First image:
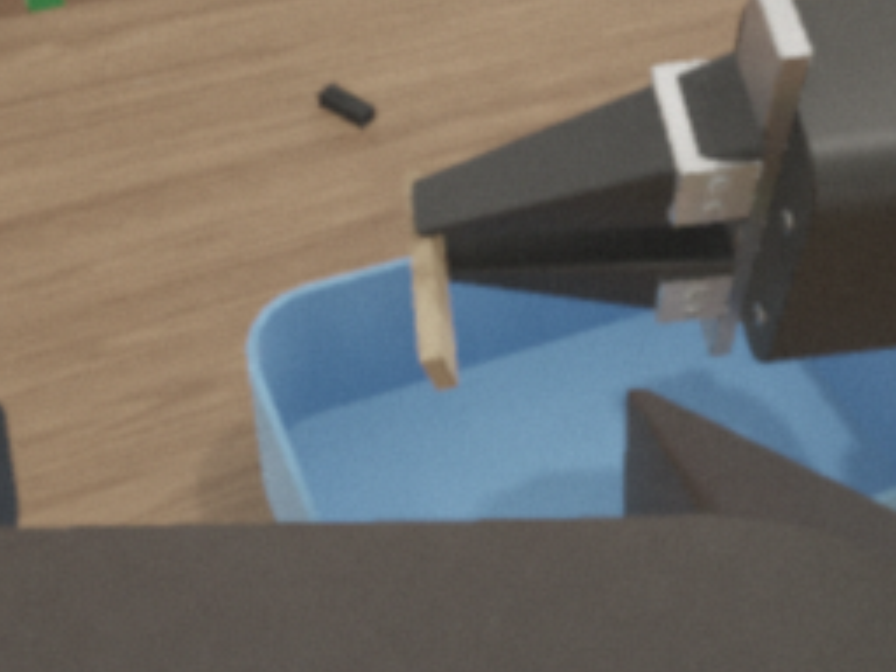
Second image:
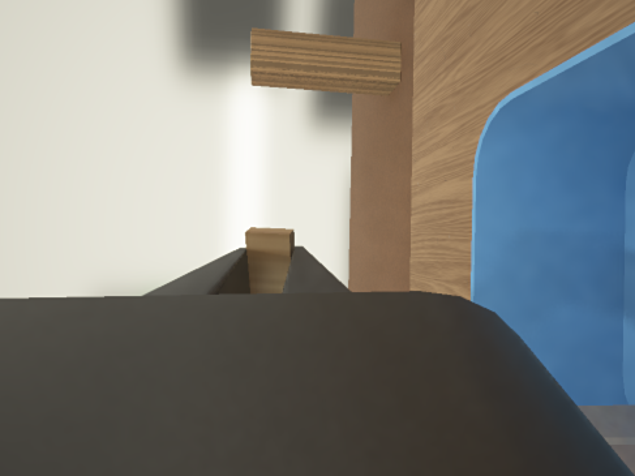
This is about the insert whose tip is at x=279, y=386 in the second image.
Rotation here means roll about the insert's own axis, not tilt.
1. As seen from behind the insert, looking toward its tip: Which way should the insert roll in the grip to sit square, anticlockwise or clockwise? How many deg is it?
Anticlockwise, 12°
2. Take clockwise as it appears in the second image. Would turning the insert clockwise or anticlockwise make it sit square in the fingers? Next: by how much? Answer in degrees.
Anticlockwise, 12°
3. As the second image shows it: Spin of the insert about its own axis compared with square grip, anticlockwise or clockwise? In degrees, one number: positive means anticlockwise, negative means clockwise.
-12
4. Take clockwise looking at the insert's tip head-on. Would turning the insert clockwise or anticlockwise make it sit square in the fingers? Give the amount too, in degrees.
Clockwise, 12°
